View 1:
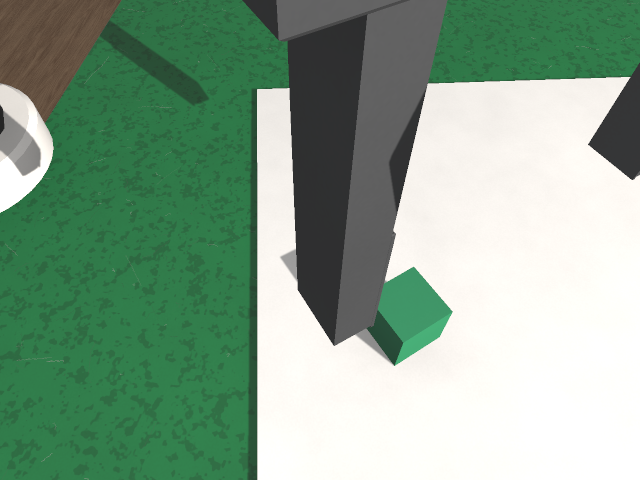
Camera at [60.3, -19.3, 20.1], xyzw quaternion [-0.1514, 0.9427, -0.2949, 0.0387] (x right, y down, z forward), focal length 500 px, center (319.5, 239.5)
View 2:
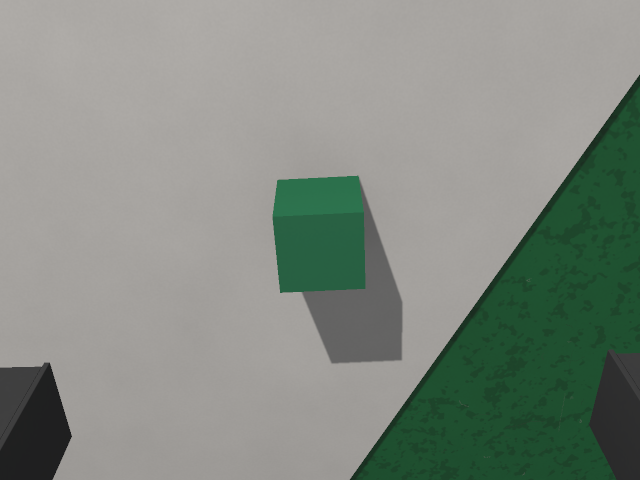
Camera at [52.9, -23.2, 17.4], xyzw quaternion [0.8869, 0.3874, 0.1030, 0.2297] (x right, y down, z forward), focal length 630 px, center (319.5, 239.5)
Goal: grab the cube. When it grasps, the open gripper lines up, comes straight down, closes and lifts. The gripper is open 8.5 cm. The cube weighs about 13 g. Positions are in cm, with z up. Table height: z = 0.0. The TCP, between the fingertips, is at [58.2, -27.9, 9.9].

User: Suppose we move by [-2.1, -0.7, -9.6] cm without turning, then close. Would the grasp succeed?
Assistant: No.
